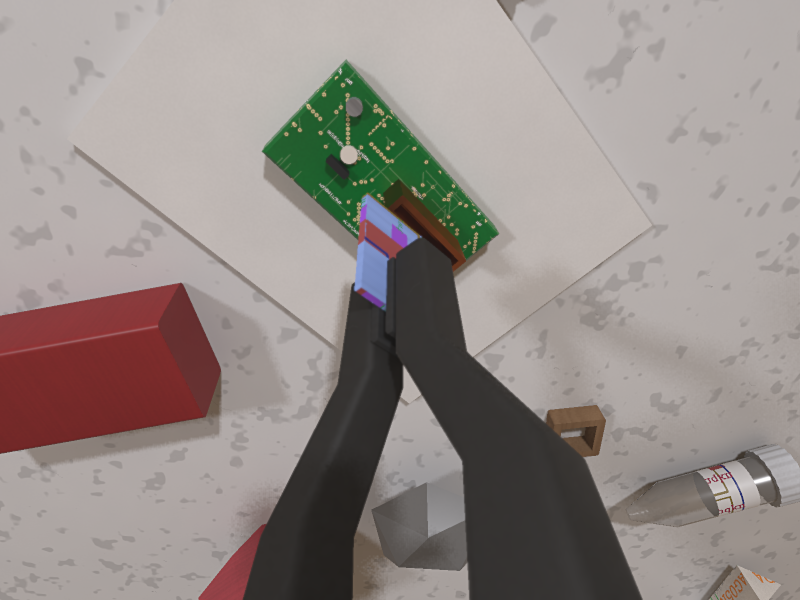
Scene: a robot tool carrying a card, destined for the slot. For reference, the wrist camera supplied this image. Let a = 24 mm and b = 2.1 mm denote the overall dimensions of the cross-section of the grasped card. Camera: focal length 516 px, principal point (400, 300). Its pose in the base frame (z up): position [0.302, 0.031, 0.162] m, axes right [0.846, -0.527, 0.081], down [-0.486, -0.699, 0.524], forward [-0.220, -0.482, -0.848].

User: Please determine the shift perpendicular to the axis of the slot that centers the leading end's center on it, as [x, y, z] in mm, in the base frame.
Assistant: [2.9, -12.7, 0.0]
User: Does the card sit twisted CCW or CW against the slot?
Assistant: It sits twisted 2° CCW.
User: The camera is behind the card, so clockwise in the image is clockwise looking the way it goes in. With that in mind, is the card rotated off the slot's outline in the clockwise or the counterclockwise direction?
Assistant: It's rotated off in the counterclockwise direction.
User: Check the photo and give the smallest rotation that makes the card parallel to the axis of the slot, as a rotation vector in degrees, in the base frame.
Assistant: [-12, 13, 0]
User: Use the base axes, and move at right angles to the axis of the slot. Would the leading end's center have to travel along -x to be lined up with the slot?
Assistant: No
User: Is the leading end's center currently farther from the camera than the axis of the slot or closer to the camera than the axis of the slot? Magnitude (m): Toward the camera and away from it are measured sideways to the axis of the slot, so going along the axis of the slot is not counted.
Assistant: 0.0112 m closer
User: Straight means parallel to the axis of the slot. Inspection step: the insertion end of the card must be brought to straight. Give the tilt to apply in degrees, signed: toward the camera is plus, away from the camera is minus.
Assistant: -15°
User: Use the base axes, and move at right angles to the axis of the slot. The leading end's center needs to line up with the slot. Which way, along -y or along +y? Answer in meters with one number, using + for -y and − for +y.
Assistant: 0.0127
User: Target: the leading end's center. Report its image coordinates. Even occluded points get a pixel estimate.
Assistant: (398, 221)
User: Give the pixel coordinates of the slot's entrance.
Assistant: (427, 236)
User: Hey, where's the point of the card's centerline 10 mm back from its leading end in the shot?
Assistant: (398, 247)
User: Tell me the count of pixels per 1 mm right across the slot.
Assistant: 3.5
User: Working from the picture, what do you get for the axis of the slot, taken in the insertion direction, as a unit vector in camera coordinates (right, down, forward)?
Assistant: [-0.08, -0.52, 0.85]
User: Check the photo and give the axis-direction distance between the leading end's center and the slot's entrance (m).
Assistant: 0.0101
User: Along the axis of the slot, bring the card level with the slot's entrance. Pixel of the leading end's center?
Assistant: (395, 207)
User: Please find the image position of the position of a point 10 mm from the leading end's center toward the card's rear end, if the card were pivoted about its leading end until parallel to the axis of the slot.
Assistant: (401, 237)
